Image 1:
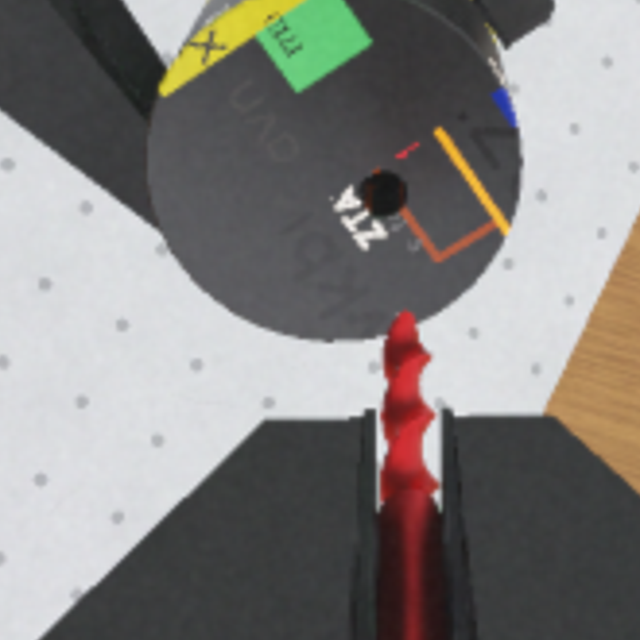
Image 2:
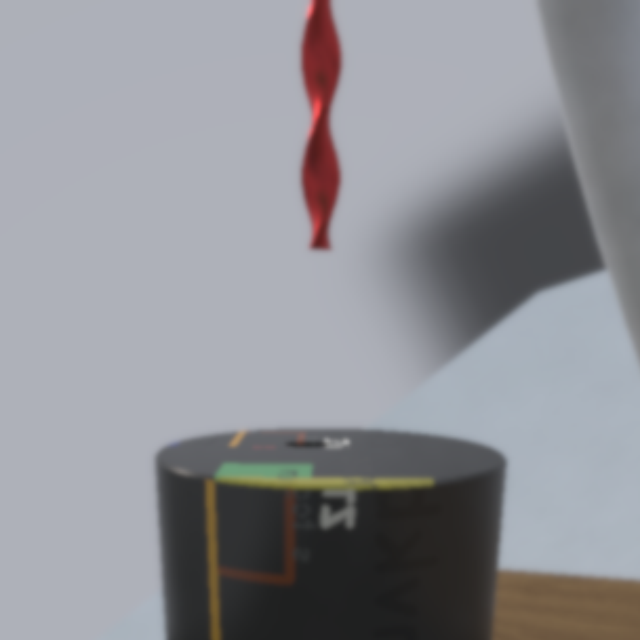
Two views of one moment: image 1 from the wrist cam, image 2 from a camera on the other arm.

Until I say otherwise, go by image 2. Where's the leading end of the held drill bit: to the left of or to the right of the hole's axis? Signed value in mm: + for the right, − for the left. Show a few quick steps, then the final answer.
Leading end at (320, 249), hole at (306, 443)
Gap along the axis ≈ 18.9 mm
Pushed straight in, it lands at (319, 436)
Its miss has a component of 12.7 px to the right
Scale that way ≈ 9.33 px/mm
Offset = 12.7 / 9.33 = 1.4 mm
Answer: 1.4
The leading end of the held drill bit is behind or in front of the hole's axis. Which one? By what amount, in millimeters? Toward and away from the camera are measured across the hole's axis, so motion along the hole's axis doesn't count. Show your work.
Image 2: leading end at (320, 249), hole at (306, 443)
Image 1: leading end at (407, 333), hole at (382, 194)
Let g be the gap along the axis, d the offset away from image 2's camera, and s the offset to the right in image 2
s ≈ 1.4 mm
In image 2 it looks 19.6 mm out along the axis: 0.99 g + 0.15 d = 19.6
In image 1 it looks 11.2 mm out along the axis: 0.32 g + 0.76 d + 0.56 s = 11.2
Solving: g = 18.9 mm, d = 5.7 mm
Answer: 5.7 mm behind
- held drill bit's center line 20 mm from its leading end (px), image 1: (409, 449)
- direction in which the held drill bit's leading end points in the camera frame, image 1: [0.02, -0.41, 0.91]
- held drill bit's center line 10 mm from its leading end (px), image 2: (321, 139)
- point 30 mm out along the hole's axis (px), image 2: (307, 114)
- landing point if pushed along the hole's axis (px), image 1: (405, 249)
